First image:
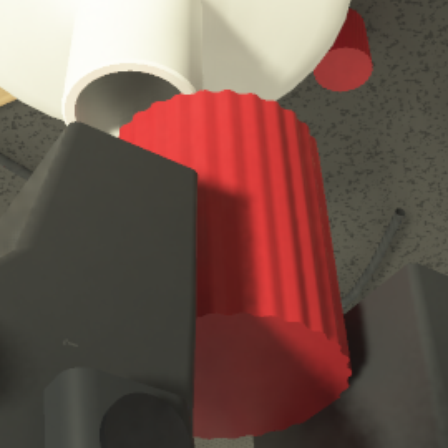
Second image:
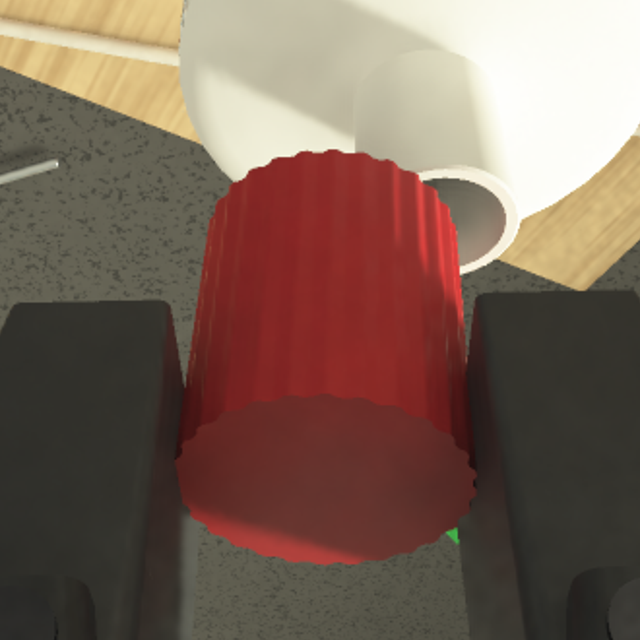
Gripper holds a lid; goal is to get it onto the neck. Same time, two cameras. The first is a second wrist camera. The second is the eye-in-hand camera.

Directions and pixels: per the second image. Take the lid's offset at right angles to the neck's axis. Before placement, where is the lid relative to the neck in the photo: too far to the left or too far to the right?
It's too far to the left.

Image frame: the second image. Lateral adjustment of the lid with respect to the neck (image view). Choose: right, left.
Right

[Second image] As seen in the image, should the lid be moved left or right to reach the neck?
Right

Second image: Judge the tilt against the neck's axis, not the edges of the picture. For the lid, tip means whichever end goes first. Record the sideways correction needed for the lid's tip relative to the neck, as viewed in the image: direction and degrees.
Left, 3°
